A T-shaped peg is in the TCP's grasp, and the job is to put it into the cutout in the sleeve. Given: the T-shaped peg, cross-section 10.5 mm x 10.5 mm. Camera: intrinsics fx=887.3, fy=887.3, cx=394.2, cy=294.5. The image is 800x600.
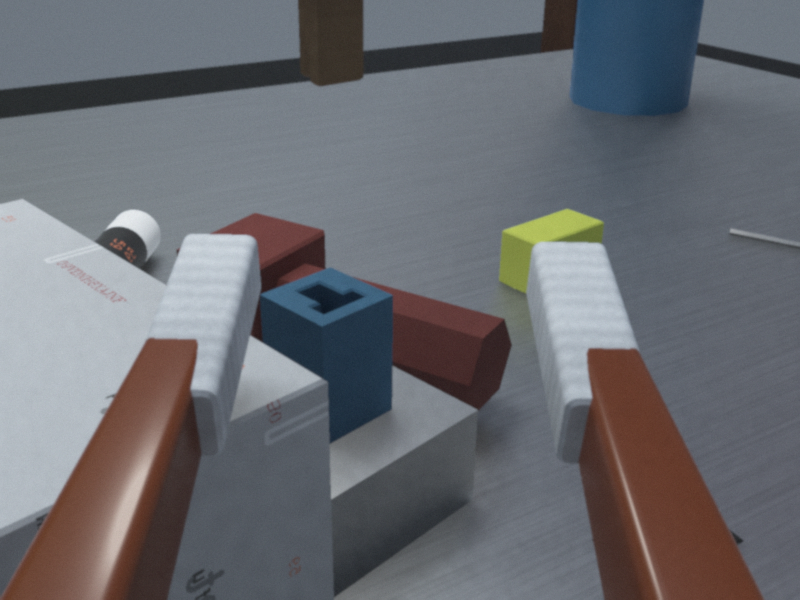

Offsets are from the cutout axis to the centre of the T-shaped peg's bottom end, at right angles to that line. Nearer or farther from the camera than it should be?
farther
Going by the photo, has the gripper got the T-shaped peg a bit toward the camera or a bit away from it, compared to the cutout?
A bit away from the camera, 4.1 mm.
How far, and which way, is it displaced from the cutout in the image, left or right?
1.1 mm right
